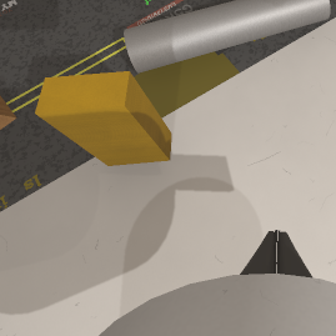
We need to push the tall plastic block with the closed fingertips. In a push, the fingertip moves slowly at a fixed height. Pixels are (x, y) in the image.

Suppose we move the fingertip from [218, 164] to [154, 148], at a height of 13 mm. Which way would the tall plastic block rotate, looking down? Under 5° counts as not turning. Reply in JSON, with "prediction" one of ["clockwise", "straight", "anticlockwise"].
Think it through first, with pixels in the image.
In the image, it goes mostly left.
The center of mass is at [117, 125]. Projected to the push's height, it's at [134, 143].
The push's line passes through the center of mass.
Pushing left, through the center of mass, slides it with almost no turn.
Answer: {"prediction": "straight"}
